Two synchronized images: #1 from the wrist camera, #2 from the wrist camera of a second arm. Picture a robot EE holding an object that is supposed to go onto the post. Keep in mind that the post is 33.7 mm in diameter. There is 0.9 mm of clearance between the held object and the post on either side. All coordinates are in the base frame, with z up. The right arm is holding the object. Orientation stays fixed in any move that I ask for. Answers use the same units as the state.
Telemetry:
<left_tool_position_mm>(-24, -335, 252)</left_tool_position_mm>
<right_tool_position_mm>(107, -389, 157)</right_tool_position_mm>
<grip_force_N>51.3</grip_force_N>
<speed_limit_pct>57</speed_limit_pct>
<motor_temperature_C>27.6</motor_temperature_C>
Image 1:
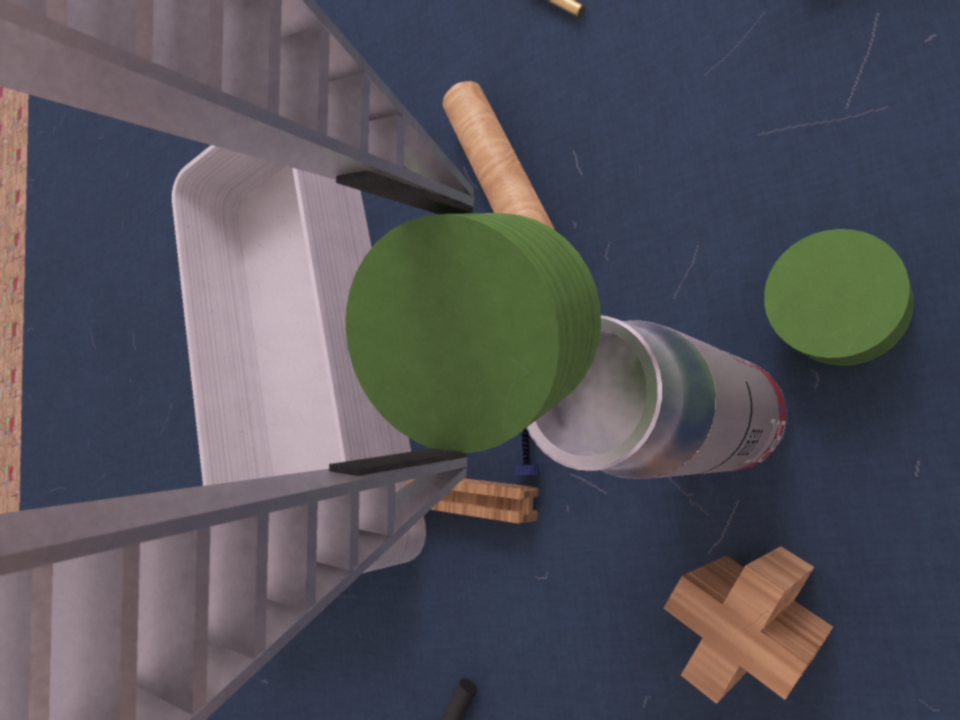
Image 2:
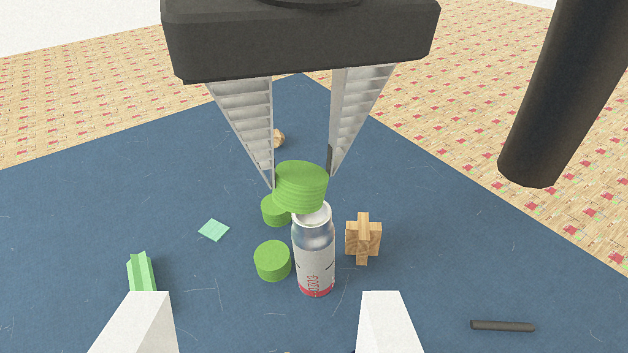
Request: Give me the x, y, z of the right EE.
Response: (107, -389, 157)

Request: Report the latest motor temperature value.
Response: 27.6 C

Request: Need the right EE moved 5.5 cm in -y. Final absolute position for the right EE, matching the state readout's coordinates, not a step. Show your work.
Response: Now at (107, -389, 157)
Move by (0, -55, 0)
x: 107 + 0 = 107
y: -389 - 55 = -444
z: 157 + 0 = 157
So: (107, -444, 157)

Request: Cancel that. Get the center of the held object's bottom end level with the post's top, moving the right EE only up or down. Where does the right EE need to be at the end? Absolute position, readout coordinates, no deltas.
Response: (107, -389, 131)
